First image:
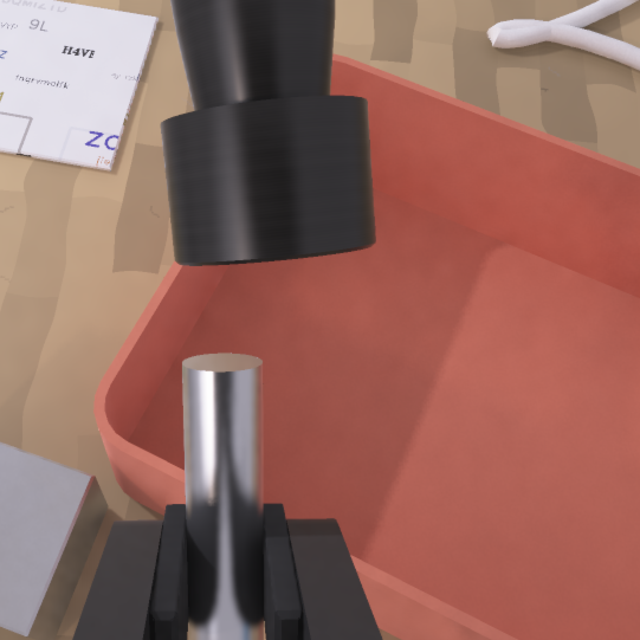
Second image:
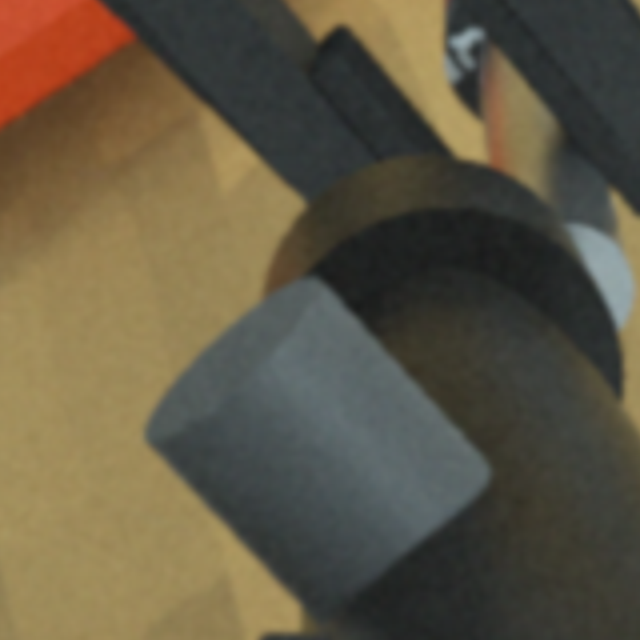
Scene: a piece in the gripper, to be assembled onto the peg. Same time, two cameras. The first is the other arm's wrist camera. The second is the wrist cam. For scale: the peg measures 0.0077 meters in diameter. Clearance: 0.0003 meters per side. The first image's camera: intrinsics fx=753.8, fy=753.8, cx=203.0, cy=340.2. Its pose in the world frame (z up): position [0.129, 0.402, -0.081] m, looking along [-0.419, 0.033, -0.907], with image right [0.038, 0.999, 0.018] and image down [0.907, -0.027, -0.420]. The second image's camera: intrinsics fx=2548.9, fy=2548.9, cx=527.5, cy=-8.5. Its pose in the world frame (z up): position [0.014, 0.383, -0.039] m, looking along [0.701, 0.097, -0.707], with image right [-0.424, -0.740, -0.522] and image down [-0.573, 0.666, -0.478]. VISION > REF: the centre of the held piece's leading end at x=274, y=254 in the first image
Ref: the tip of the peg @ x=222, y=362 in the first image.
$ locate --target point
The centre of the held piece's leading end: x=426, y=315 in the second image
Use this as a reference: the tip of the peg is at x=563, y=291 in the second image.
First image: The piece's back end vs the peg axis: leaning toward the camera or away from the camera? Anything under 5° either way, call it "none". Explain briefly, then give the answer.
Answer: Leading end at x=274, y=254
10 mm back along its center line: x=263, y=131
If it were straight, that would be at x=274, y=130
The difference has a component of 0.3 px away from the camera
At about 0.94 px/mm, that's 0.3 / 0.94 = 0.3 mm
Its back end leans asin(0.3 / 10) = 2° that way, so its leading end points toward the camera
Final answer: none
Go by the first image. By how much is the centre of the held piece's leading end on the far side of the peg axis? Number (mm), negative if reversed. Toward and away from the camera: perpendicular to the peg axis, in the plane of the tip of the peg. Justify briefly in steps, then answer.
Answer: The first image: leading end at x=274, y=254, peg at x=222, y=362
The second image: leading end at x=426, y=315, peg at x=563, y=291
Let g be the gap along the axis, d the offset away from the first image's camera, and s the offset to the right in the first image
s ≈ 4.7 mm
In the first image it looks 8.9 mm out along the axis: 0.97 g + 0.23 d - 0.01 s = 8.9
In the second image it looks 0.2 mm out along the axis: 0.3 g + 0.84 d + 0.45 s = 0.2
Solving: g = 10.7 mm, d = -6.1 mm
Final answer: -6.1
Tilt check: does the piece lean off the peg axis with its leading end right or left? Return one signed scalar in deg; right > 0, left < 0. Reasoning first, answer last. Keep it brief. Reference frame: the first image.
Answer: Leading end at x=274, y=254
10 mm back along its center line: x=263, y=131
If it were straight, that would be at x=274, y=130
The difference has a component of 10.1 px left
At about 12.37 px/mm, that's 10.1 / 12.37 = 0.8 mm
Its back end leans asin(0.8 / 10) = 5° that way, so its leading end points right
Final answer: 5
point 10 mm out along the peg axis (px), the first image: x=220, y=256
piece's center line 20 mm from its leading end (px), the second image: x=462, y=446
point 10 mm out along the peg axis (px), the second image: x=572, y=349
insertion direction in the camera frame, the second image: [-0.03, -0.18, 0.98]
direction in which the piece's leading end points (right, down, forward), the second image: [-0.12, -0.15, 0.98]
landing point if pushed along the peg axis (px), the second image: x=427, y=256
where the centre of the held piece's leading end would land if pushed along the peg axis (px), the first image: x=274, y=377
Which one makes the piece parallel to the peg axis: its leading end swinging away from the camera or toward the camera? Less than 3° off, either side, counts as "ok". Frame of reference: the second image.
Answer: ok
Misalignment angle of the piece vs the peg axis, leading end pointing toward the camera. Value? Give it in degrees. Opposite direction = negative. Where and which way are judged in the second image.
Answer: -1
